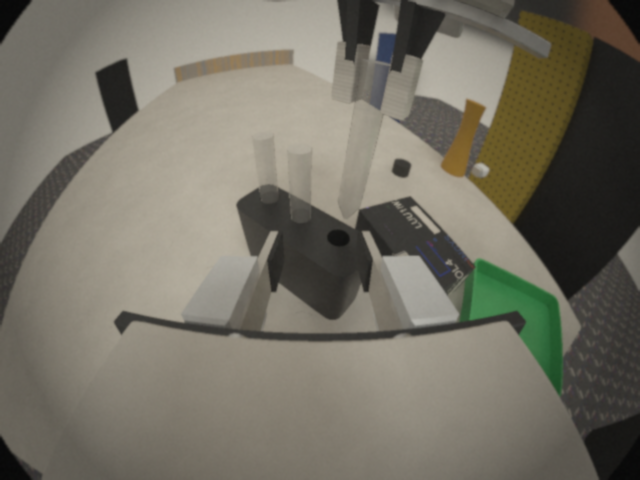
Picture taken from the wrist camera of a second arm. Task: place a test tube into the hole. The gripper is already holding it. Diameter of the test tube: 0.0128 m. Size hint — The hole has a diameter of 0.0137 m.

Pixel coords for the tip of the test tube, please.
(345, 217)
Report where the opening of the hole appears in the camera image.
(338, 237)
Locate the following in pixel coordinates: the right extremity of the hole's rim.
(350, 239)
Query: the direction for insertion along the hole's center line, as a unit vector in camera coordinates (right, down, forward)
[-0.04, 0.66, 0.75]
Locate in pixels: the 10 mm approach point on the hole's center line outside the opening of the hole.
(340, 225)
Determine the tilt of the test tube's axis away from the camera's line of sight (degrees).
47°
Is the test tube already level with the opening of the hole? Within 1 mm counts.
No
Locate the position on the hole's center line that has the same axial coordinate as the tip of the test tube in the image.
(340, 226)
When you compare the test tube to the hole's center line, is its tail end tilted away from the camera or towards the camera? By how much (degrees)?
Towards, 1°
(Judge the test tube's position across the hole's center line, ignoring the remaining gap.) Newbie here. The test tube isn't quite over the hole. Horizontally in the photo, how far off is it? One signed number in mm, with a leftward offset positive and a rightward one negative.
-2.4 mm
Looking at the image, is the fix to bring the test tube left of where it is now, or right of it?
The fix is to bring it left.
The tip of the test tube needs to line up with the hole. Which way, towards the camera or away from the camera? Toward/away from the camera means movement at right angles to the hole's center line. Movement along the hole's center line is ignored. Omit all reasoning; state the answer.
Towards
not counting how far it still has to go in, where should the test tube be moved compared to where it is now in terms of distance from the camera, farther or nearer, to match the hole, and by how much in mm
nearer, 7.8 mm
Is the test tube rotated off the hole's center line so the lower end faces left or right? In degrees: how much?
Left, 3°
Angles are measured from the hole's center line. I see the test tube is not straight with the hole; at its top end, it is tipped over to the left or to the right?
It is tipped to the right.
